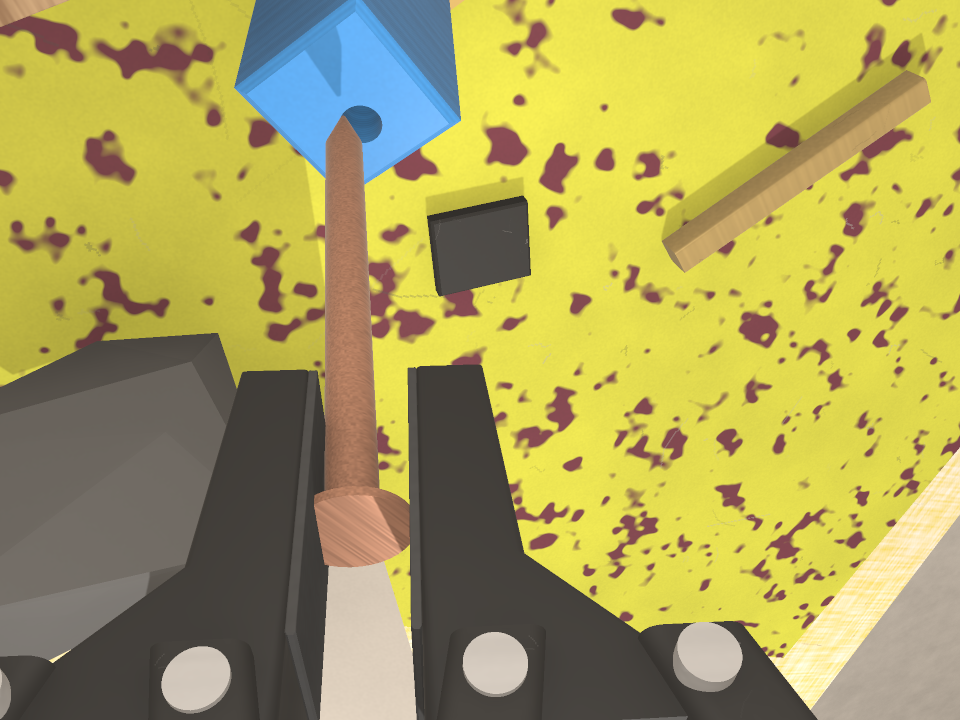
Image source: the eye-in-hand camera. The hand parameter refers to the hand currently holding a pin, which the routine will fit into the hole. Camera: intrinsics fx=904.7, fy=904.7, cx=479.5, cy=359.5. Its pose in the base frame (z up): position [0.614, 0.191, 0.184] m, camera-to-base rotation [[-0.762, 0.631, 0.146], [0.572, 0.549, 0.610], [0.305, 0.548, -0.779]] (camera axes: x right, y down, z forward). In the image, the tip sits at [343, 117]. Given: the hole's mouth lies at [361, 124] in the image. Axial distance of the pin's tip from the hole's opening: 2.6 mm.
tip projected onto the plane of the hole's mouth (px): [343, 109]

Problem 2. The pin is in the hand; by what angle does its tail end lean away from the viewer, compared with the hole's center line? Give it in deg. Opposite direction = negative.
0

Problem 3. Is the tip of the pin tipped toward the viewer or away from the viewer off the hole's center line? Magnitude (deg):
0°

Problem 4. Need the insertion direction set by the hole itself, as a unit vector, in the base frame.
[-0.30, 0.00, -0.96]

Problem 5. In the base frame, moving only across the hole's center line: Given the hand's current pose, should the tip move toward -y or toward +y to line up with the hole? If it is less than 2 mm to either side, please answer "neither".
+y

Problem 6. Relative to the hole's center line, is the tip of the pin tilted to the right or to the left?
left

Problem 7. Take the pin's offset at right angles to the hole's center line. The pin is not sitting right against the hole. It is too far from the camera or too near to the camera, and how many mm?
Too near to the camera, by 2.4 mm.

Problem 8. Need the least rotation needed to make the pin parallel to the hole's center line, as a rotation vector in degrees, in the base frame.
[2, 2, -1]

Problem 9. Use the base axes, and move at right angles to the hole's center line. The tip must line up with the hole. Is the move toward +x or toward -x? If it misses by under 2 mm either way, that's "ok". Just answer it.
ok
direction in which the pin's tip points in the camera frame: [-0.12, -0.71, 0.70]
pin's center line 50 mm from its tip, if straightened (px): [325, 353]
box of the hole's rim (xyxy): [339, 105, 382, 143]
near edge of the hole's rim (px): [362, 105]
